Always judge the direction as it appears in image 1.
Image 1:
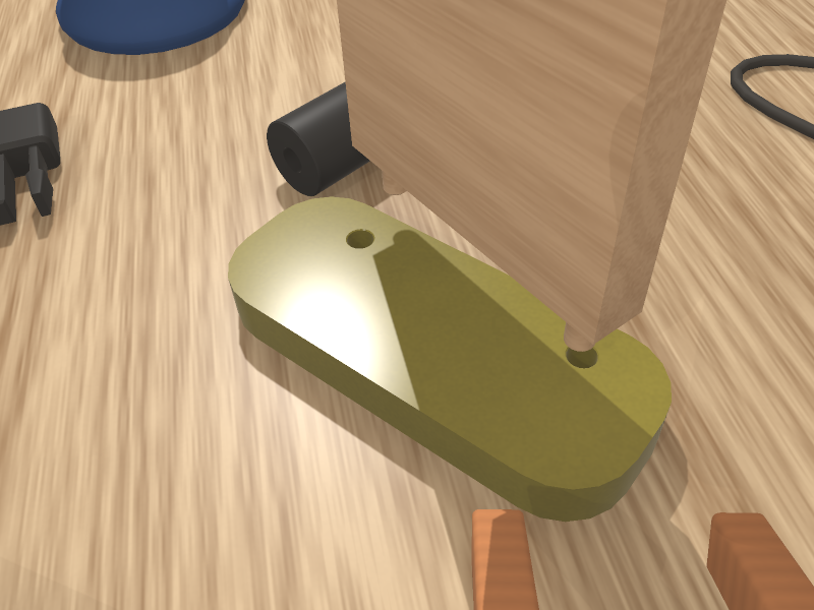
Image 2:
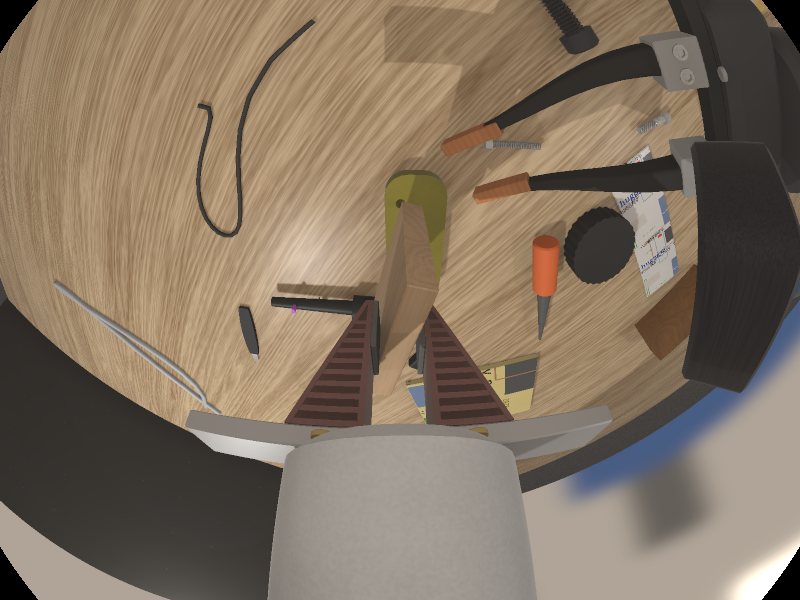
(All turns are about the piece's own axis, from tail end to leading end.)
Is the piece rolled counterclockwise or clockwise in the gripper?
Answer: clockwise
